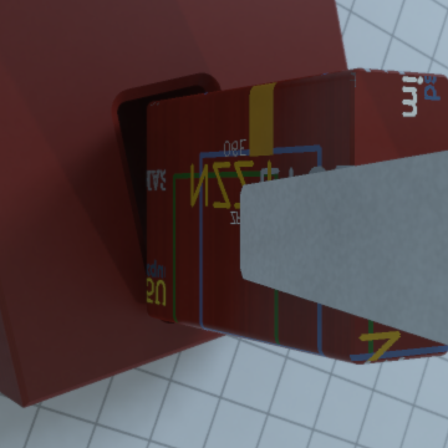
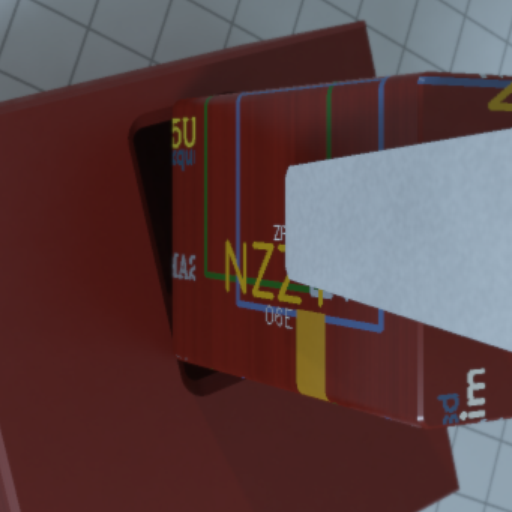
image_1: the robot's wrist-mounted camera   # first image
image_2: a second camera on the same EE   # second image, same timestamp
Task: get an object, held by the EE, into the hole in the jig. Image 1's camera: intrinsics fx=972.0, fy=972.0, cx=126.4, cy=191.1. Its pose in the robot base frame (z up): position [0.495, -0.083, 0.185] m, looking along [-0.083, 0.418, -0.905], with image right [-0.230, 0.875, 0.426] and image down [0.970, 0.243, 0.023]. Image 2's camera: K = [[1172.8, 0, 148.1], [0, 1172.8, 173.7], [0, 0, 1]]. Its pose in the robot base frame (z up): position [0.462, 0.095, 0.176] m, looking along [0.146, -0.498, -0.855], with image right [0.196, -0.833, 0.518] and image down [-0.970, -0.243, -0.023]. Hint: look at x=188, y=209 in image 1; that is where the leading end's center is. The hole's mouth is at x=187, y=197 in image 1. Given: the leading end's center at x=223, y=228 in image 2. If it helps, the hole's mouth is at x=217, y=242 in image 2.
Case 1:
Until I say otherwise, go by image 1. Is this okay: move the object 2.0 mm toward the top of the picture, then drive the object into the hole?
No. Swing the object's rear end 3 degrees nearer to the camera, pivoting on its leading end. Twist it 14 degrees anticlockwise, as seen from its rear end. Then make that move, and push it straight in.

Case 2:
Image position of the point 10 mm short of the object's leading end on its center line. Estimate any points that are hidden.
x=220, y=210

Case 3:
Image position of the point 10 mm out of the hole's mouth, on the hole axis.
x=216, y=199

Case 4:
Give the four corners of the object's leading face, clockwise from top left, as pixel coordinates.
x=147, y=103, x=227, y=107, x=227, y=309, x=147, y=315

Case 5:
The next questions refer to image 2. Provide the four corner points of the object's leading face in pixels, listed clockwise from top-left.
x=173, y=102, x=270, y=105, x=270, y=349, x=173, y=357

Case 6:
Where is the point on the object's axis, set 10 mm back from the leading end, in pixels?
x=261, y=231

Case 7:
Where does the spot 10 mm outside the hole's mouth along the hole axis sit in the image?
x=258, y=243

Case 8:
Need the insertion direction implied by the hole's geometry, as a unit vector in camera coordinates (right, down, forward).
[-0.52, 0.02, 0.86]

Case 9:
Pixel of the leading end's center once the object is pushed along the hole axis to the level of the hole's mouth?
x=219, y=228

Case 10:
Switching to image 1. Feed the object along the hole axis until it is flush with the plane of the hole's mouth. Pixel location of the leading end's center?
x=186, y=209
